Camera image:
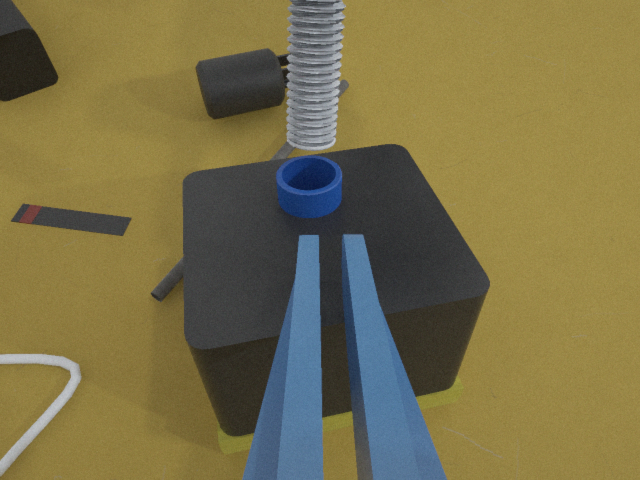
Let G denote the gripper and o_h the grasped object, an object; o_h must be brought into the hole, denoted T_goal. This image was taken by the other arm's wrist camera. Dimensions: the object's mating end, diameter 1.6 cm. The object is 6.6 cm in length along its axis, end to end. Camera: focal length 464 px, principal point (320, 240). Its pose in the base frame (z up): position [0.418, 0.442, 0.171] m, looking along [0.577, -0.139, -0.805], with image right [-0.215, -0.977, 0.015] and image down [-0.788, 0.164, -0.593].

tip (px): (311, 141)
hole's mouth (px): (308, 173)
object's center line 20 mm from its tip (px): (313, 76)
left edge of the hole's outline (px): (281, 174)
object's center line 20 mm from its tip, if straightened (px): (308, 80)
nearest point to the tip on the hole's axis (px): (307, 150)
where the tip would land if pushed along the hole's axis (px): (311, 163)
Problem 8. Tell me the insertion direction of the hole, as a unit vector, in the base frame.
[-0.16, 0.00, -0.99]
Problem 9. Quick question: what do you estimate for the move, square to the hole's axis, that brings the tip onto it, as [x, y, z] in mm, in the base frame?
[-5.0, 2.1, 0.8]
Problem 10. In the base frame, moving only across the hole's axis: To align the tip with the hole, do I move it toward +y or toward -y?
+y
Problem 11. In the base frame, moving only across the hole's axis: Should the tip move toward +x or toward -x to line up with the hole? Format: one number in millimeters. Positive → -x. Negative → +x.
5.0
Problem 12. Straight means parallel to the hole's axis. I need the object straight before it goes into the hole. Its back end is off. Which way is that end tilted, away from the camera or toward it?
Away from the camera.
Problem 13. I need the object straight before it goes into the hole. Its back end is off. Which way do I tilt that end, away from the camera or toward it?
Toward the camera.
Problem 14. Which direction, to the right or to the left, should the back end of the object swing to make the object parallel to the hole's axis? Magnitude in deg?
4.4° left
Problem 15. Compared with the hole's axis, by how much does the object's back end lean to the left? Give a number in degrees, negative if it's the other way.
-4.4
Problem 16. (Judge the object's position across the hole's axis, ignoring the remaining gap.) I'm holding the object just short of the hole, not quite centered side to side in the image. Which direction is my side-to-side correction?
Leftward.
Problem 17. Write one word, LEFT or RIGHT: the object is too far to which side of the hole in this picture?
RIGHT
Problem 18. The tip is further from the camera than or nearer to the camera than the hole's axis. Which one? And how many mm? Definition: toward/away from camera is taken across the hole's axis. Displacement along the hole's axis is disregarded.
5.3 mm further
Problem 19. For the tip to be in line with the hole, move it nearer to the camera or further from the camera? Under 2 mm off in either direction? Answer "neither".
nearer
